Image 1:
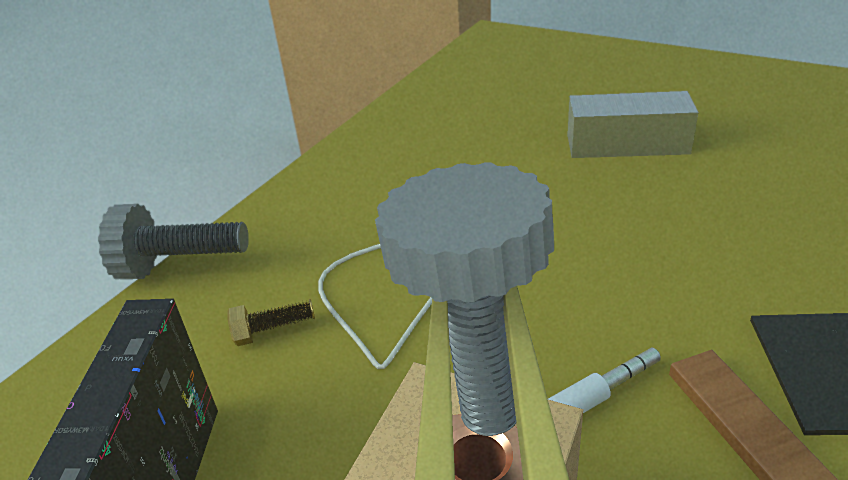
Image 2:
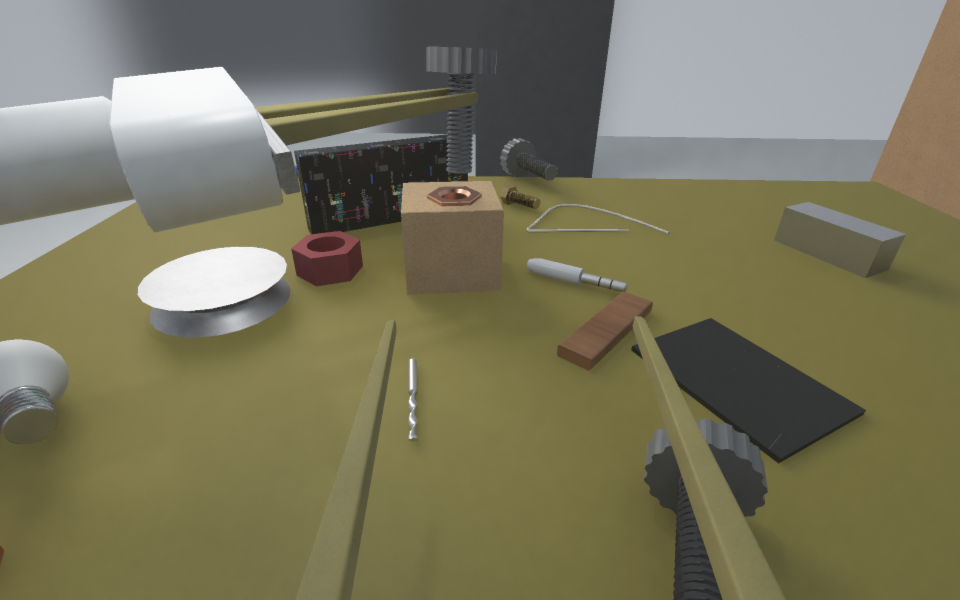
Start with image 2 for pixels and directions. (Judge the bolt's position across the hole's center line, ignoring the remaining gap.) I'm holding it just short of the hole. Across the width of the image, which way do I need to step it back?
To the left.

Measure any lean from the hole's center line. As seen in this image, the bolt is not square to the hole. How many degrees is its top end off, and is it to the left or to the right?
2 degrees, to the right

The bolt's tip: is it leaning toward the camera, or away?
toward

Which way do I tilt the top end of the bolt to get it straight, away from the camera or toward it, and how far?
Toward the camera, 5 degrees

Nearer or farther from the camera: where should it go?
farther

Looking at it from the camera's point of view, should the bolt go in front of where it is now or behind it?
behind
